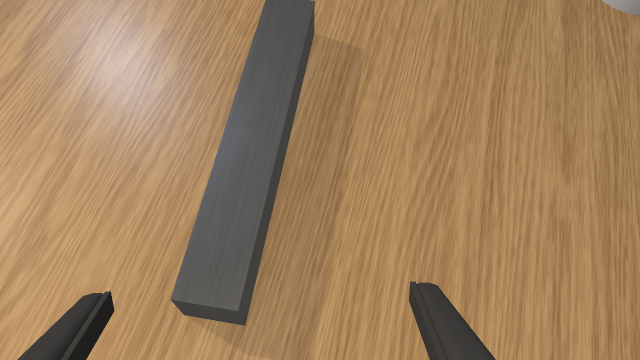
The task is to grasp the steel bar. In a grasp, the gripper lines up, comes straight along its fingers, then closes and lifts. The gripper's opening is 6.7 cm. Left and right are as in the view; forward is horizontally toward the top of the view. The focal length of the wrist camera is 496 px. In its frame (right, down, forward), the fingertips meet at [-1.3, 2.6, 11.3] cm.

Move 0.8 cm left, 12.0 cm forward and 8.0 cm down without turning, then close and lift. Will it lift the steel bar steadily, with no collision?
Yes

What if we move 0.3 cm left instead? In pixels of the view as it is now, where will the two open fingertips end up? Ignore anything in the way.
[100, 300] and [396, 290]
